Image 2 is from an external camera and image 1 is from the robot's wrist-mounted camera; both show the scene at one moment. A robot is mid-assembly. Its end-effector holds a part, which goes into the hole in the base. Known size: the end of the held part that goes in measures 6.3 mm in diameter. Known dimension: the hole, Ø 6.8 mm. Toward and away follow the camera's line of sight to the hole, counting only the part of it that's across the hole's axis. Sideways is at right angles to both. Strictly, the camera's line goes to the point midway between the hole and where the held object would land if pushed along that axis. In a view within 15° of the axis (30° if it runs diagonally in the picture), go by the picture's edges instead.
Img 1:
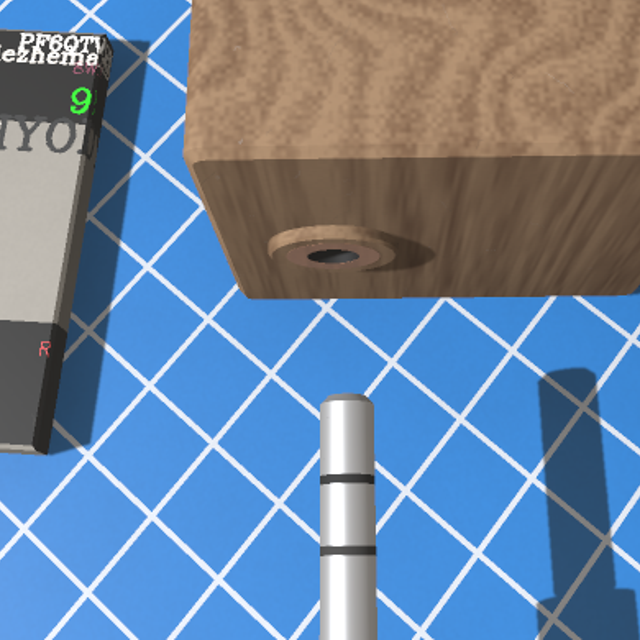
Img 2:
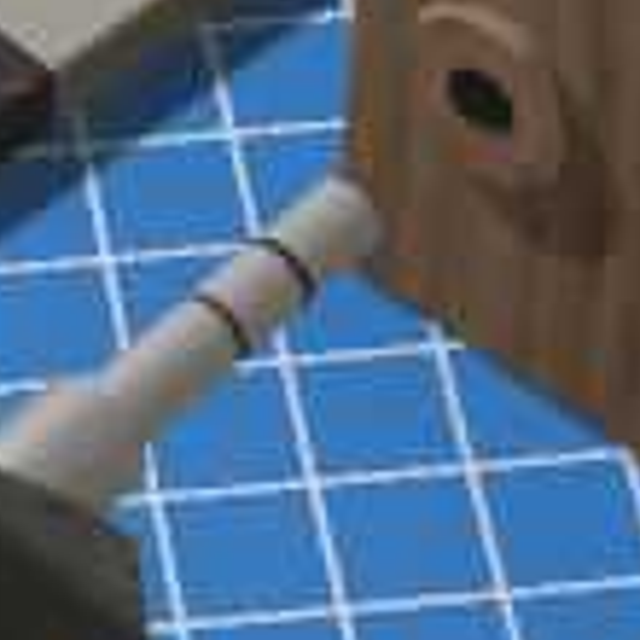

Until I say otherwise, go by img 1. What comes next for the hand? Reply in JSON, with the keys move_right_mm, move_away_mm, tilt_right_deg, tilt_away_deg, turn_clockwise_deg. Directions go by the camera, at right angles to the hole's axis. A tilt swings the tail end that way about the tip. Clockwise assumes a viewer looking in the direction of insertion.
{"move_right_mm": -1.6, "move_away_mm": 4.0, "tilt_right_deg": 0, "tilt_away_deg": 0, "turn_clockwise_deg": 0}
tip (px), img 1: (346, 396)
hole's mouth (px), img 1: (333, 256)
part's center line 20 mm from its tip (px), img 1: (348, 580)
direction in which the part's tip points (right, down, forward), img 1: [-0.01, -0.91, 0.42]
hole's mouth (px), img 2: (481, 102)
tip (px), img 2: (355, 206)
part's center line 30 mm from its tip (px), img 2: (95, 431)
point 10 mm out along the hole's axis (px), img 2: (401, 171)
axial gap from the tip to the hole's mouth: 18.1 mm
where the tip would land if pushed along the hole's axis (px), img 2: (503, 79)
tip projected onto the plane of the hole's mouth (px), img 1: (346, 247)
